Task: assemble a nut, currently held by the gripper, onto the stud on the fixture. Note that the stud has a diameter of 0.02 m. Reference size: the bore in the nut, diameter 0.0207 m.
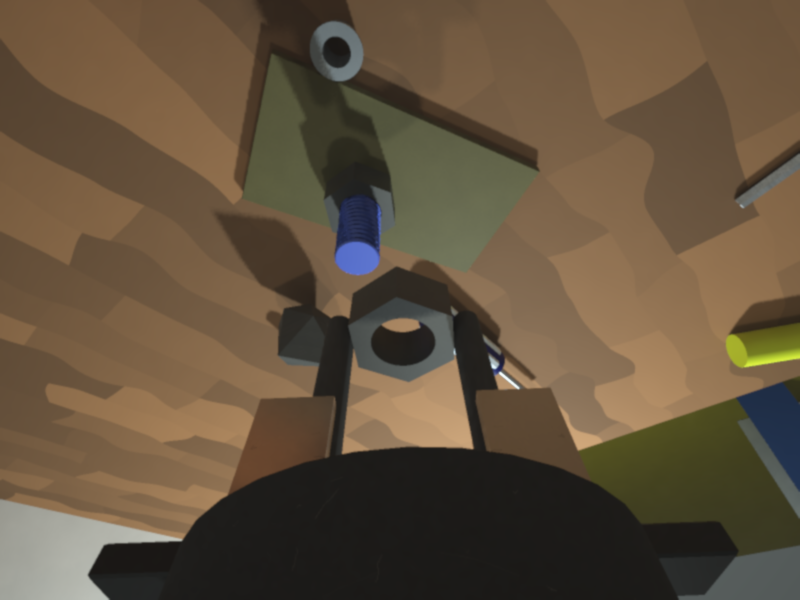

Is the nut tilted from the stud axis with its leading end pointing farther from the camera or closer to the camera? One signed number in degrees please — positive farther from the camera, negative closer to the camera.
8
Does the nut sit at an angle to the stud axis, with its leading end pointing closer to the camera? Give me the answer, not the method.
No
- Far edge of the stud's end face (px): (357,274)
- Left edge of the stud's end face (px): (335,258)
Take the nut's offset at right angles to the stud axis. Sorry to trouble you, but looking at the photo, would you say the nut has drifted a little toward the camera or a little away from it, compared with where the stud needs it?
toward
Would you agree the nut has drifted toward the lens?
Yes
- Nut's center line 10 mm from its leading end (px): (402,328)
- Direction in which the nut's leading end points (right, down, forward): [0.00, -0.61, 0.79]
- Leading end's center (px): (402,309)
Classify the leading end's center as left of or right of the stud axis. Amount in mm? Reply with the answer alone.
17.9 mm right
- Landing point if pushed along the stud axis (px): (399,242)
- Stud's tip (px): (357,258)
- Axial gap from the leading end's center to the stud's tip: 38.6 mm
